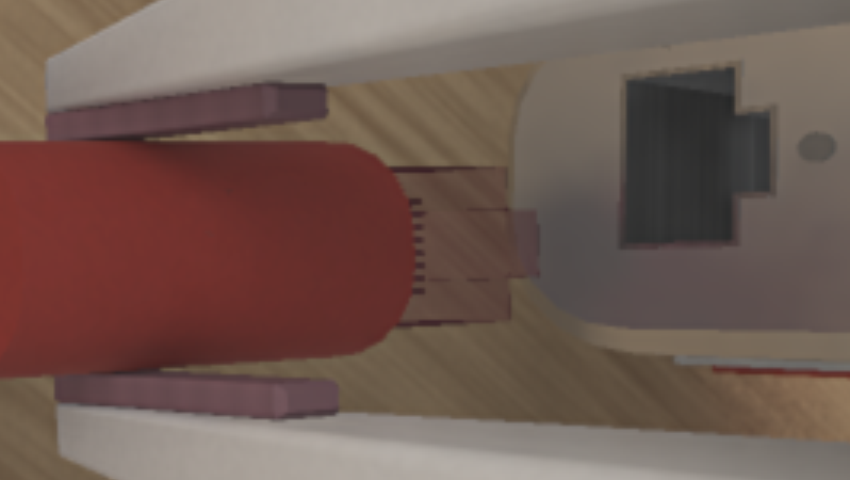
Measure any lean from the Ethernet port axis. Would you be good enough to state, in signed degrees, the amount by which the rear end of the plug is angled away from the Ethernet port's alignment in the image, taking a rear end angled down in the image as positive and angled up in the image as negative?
+4°
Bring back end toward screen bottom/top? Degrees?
Toward screen top, 4°
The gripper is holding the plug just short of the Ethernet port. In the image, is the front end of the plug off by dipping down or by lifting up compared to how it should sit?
up
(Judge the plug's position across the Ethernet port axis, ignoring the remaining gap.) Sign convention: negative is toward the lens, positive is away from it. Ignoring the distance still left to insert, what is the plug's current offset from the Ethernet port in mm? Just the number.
10.5
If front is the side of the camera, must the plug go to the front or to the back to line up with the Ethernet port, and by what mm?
To the front, 10.5 mm.
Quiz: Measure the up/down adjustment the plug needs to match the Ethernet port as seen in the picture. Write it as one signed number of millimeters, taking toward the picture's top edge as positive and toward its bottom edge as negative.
+7.9 mm
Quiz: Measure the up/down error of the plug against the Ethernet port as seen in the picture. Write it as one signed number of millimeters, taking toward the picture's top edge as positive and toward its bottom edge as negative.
-7.9 mm
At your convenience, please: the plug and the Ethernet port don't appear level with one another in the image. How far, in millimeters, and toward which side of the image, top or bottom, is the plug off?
Toward the bottom, 7.9 mm
